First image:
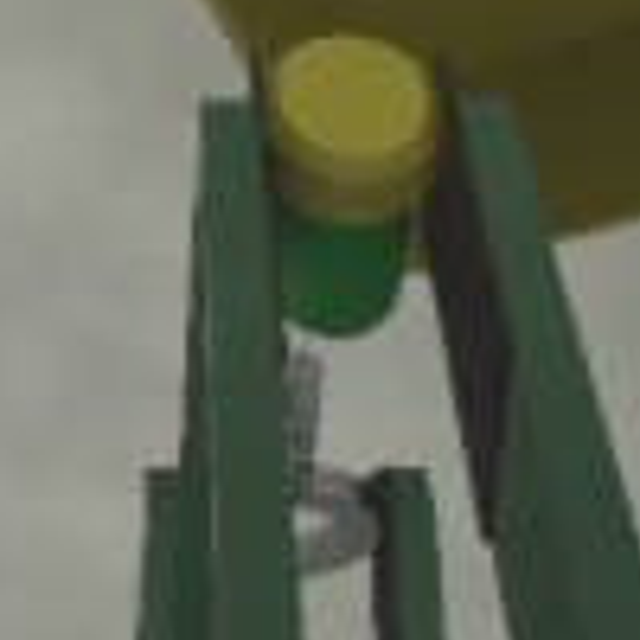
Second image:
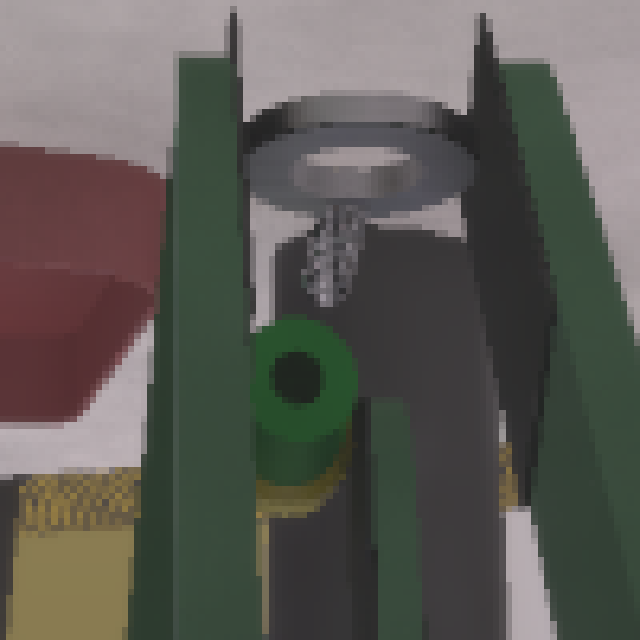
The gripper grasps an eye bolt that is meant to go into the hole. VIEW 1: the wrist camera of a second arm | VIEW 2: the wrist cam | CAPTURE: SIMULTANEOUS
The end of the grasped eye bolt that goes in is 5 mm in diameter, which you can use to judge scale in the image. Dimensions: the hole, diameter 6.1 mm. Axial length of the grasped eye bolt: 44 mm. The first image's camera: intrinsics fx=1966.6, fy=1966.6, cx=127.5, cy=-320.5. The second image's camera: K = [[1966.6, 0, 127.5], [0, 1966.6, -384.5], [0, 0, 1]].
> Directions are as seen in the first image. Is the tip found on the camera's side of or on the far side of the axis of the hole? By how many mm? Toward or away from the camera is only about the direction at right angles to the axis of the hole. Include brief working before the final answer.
The first image: tip at (301, 368), hole at (332, 277)
The second image: tip at (326, 284), hole at (297, 377)
Let g be the gap along the axis, d the offset away from the first image's camera, and s the offset to the right in the first image
s ≈ -2.2 mm
In the first image it looks 9.8 mm out along the axis: 0.56 g - 0.83 d - 0.01 s = 9.8
In the second image it looks 9.8 mm out along the axis: 0.3 g + 0.87 d - 0.4 s = 9.8
Solving: g = 21.6 mm, d = 2.8 mm
Final answer: 2.8 mm to the far side
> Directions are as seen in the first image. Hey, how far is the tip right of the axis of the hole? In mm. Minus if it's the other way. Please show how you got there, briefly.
Tip at (301, 368), hole at (332, 277)
Gap along the axis ≈ 21.5 mm
Pushed straight in, it lands at (313, 250)
Its miss has a component of 21.7 px left
Scale that way ≈ 10.07 px/mm
Offset = 21.7 / 10.07 = 2.2 mm
Final answer: -2.2
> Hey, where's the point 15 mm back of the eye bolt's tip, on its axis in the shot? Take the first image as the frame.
(294, 441)
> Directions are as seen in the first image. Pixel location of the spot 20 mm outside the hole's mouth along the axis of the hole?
(320, 387)
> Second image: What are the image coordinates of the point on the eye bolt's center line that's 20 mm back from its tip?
(343, 212)
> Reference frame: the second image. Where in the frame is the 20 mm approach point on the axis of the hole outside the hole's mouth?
(310, 318)
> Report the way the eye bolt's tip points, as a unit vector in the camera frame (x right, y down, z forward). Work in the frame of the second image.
[0.00, 0.62, 0.79]
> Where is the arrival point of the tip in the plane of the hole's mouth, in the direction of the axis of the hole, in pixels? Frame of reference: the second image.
(310, 349)
